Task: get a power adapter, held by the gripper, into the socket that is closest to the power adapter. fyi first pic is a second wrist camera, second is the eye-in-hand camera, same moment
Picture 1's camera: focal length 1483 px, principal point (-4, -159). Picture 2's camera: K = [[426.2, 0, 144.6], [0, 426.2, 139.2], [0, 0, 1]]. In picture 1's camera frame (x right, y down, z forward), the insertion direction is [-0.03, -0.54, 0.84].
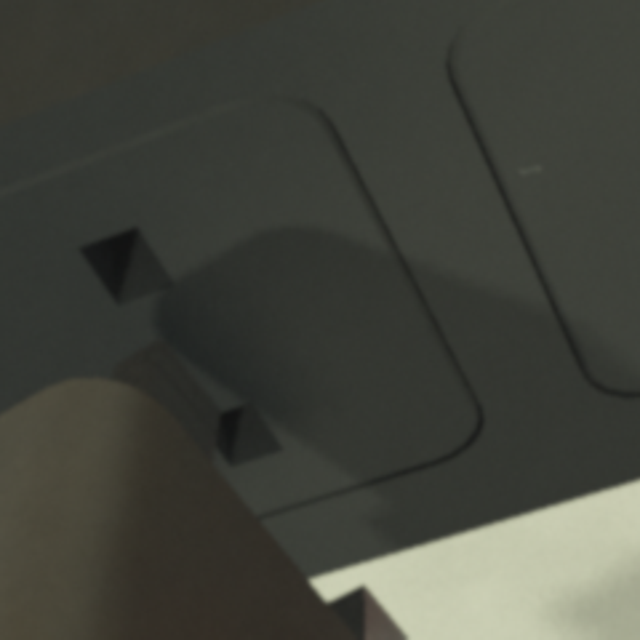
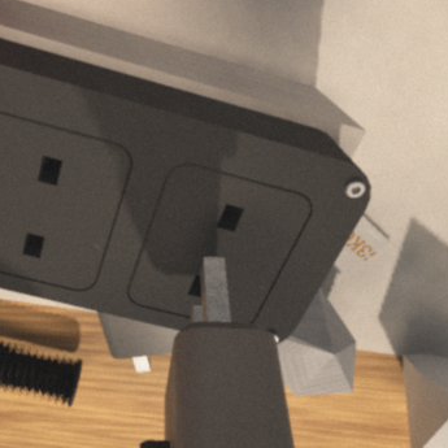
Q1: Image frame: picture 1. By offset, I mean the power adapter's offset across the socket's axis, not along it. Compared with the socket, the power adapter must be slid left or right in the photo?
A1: Left
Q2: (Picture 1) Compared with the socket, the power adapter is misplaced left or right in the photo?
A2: Right
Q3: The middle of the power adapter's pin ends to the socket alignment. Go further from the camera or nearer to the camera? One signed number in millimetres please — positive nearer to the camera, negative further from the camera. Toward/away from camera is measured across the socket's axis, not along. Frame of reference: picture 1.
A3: -0.8
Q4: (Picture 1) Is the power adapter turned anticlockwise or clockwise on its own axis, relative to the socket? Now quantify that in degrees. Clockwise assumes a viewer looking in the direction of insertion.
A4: 14.6° anticlockwise
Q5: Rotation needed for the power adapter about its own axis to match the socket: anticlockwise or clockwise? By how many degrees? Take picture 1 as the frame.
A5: 14.6° clockwise
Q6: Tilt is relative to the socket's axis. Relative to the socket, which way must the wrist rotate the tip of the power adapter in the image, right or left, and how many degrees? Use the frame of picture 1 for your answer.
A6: Left, 10.7 degrees
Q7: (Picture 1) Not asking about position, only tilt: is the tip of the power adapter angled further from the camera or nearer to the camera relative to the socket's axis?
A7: further
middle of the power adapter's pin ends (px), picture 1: (268, 504)
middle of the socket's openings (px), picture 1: (186, 355)
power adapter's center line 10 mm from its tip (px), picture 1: (260, 617)
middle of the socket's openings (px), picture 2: (214, 253)
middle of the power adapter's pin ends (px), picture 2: (205, 287)
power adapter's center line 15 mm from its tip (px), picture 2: (210, 361)
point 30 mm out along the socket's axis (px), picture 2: (234, 359)
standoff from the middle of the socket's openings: 13.3 mm
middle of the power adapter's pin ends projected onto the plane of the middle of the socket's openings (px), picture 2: (200, 249)
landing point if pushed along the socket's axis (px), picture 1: (236, 341)
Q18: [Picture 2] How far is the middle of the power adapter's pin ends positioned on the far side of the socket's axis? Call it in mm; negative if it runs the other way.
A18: -2.0
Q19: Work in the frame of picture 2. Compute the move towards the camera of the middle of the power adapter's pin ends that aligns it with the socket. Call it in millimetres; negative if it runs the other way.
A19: -2.0
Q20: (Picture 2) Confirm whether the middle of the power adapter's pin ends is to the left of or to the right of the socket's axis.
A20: left
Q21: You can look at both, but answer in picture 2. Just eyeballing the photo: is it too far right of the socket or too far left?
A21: It's too far left.
